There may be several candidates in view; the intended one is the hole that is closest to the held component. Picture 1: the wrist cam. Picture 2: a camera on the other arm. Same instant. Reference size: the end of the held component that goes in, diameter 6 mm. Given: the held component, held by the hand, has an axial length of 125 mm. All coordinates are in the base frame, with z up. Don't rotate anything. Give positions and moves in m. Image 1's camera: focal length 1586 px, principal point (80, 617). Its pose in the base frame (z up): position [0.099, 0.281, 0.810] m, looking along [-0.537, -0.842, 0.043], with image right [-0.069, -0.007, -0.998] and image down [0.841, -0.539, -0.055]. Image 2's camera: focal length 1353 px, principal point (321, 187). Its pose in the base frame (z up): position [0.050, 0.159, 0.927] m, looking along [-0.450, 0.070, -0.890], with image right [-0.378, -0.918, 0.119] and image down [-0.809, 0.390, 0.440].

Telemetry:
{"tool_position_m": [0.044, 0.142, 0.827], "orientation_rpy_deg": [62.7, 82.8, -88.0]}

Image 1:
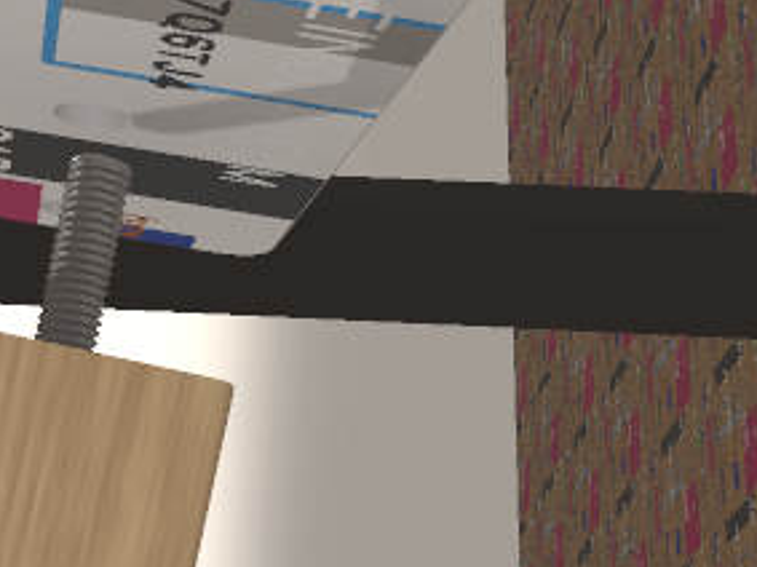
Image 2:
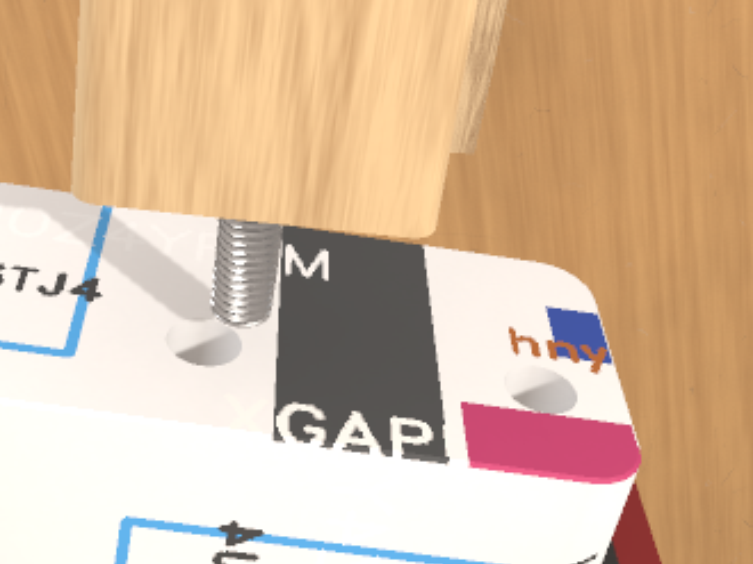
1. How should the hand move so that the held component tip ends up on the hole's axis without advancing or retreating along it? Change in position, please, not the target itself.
[0.002, 0.003, 0.001]
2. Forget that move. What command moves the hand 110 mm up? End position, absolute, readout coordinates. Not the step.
[0.044, 0.142, 0.937]
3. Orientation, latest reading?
[62.7, 82.8, -88.0]
